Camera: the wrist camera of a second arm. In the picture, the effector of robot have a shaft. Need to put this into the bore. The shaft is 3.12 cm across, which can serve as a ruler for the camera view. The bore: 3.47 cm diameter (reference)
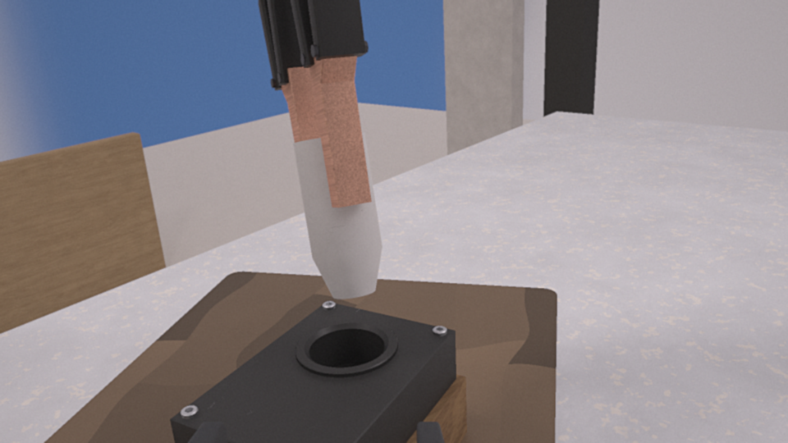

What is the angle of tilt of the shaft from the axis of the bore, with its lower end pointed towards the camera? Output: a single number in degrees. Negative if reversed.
15
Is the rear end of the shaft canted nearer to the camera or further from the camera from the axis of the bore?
further
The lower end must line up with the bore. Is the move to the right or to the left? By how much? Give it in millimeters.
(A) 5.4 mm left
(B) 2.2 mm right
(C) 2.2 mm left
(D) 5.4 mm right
A
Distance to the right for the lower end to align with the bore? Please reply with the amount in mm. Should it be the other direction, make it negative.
-5.4
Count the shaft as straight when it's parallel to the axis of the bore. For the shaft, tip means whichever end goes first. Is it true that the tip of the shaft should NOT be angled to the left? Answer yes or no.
no
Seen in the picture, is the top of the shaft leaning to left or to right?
left
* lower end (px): [354, 293]
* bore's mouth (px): [346, 344]
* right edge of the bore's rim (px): [384, 340]
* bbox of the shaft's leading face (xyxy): [333, 288, 375, 299]
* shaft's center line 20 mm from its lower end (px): [347, 249]
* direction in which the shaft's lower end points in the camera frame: [0.15, 0.98, 0.09]
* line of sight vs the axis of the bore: 59°
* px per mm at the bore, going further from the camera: 1.1
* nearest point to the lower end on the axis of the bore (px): [341, 293]
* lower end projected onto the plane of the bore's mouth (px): [358, 343]
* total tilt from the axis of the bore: 16°
